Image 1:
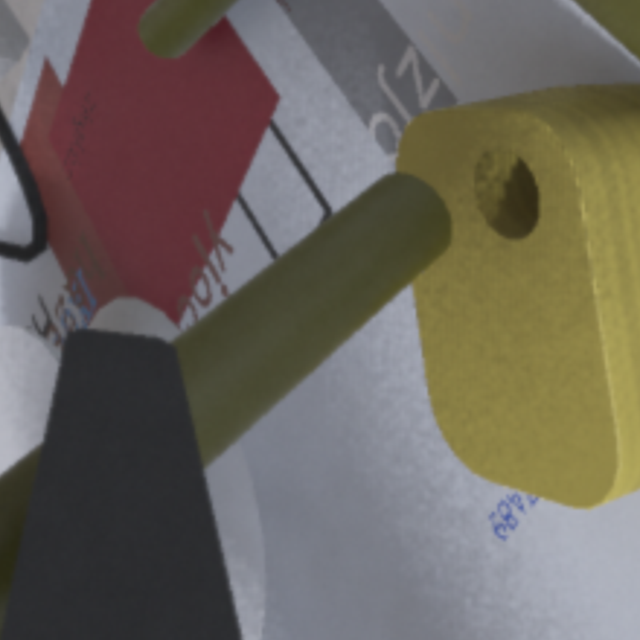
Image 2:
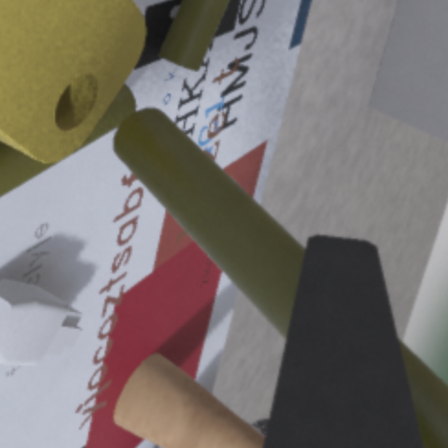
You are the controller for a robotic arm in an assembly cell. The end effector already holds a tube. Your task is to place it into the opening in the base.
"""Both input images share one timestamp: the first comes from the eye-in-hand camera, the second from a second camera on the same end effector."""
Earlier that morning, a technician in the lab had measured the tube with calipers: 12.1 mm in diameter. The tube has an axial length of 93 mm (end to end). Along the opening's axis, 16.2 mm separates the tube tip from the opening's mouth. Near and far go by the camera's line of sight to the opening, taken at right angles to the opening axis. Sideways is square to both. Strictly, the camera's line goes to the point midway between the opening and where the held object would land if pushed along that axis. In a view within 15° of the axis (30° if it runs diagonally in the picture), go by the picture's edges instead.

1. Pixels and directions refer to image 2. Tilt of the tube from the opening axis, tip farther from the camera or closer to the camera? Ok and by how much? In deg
farther, 17°
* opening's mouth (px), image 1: (506, 193)
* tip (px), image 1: (410, 216)
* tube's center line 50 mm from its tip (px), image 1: (154, 431)
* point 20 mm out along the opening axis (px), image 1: (386, 222)
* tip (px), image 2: (140, 134)
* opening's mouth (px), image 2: (77, 102)
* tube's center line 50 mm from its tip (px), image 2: (298, 295)
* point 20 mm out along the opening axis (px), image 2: (156, 142)
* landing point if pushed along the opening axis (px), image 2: (77, 102)
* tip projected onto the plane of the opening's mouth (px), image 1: (506, 193)
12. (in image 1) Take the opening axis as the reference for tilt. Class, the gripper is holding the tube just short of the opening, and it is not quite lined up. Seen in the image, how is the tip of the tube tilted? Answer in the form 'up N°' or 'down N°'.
up 17°
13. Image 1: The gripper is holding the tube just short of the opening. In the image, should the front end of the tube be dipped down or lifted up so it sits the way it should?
down
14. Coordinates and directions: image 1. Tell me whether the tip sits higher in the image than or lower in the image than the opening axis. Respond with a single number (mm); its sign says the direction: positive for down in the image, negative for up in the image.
0.0
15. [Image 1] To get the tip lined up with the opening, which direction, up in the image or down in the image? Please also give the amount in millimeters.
0.0 mm
